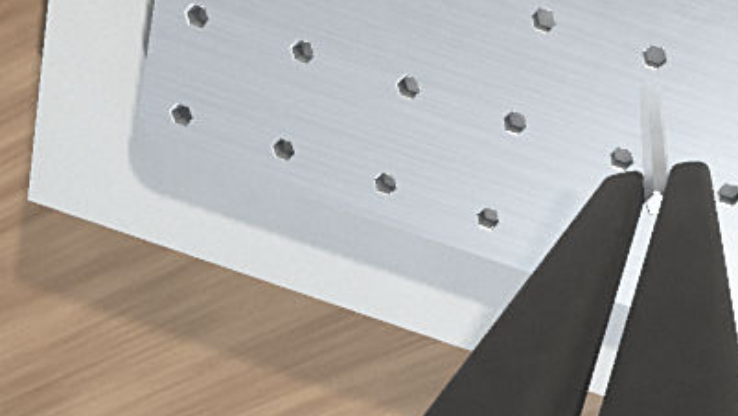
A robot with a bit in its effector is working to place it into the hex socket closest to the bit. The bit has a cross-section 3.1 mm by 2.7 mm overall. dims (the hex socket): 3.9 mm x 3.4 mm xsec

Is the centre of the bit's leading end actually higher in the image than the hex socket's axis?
no
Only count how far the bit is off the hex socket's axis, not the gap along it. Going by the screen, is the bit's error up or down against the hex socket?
The error is down on the screen.
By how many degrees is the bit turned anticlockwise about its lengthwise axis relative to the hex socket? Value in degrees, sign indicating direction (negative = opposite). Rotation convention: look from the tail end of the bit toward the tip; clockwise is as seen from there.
7
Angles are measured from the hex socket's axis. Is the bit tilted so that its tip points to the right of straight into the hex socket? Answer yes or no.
no
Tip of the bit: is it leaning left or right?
Left.
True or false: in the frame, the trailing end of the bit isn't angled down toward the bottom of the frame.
False
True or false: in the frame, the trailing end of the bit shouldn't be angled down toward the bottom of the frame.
True
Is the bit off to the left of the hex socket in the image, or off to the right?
It's off to the right.
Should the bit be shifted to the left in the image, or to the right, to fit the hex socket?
It should be shifted to the left.
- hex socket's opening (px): (654, 57)
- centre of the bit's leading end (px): (650, 90)
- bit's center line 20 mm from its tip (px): (654, 143)
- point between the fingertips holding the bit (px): (658, 180)
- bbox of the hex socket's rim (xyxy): [642, 45, 665, 68]
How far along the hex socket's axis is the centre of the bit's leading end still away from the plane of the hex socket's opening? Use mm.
Can't tell exactly when looking along the axis: roughly 15 to 31 mm. A side view would help.
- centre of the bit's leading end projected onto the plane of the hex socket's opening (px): (661, 63)
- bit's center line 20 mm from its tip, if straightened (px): (632, 131)
